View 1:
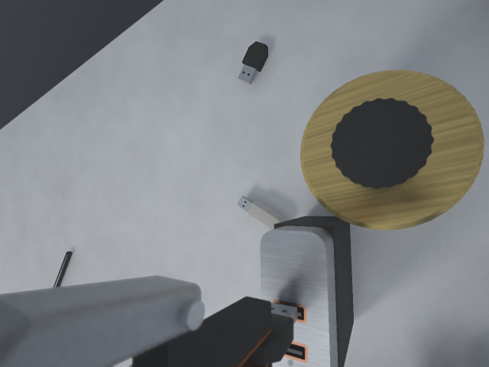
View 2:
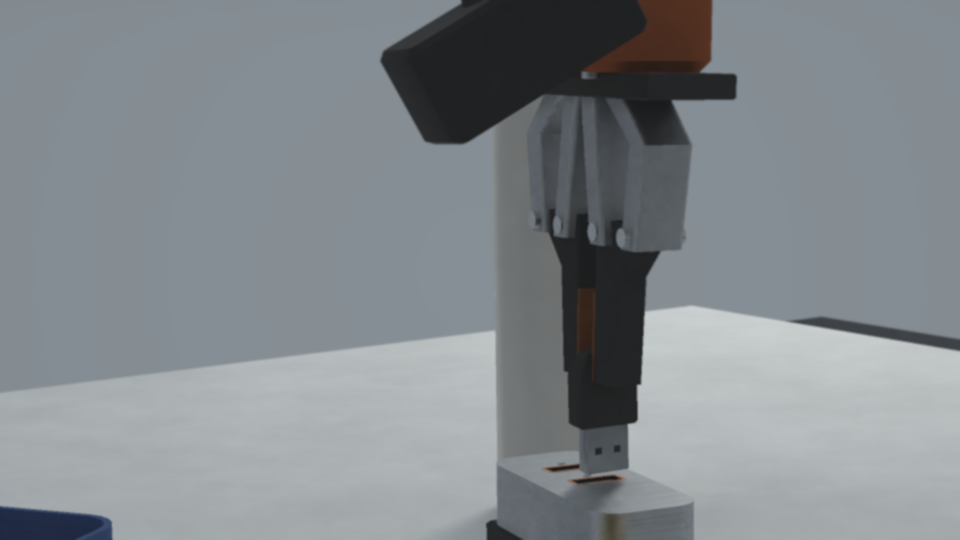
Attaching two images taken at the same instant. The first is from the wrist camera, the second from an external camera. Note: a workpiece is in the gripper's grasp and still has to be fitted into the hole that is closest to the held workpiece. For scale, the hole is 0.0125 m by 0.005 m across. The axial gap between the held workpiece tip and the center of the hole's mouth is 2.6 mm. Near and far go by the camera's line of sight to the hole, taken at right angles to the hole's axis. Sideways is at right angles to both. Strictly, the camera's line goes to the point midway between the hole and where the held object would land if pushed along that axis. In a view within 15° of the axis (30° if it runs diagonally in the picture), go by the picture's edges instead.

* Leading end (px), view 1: [282, 310]
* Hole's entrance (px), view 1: [288, 311]
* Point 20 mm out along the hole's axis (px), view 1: [269, 335]
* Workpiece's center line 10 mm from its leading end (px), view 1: [273, 320]
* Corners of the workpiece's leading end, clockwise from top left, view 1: [268, 301], [297, 307], [297, 319], [269, 313]
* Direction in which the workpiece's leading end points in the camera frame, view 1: [0.46, 0.07, 0.89]
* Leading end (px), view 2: [604, 470]
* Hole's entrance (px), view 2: [596, 479]
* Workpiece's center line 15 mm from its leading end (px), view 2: [603, 412]
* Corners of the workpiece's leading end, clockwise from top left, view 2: [579, 471], [621, 465], [629, 468], [587, 475]
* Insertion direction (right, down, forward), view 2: [0.02, 0.99, 0.13]
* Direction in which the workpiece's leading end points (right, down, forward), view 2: [0.03, 0.99, 0.15]
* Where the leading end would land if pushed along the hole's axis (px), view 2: [604, 479]
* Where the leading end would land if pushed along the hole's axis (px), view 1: [285, 307]

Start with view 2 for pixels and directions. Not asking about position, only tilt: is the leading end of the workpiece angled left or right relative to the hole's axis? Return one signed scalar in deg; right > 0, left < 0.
1

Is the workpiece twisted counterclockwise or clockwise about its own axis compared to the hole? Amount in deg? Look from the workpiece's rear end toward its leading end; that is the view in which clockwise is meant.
0 degrees

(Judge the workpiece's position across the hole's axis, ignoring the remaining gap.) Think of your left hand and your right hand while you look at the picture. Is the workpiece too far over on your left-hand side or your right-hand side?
It's too far over on the right-hand side.
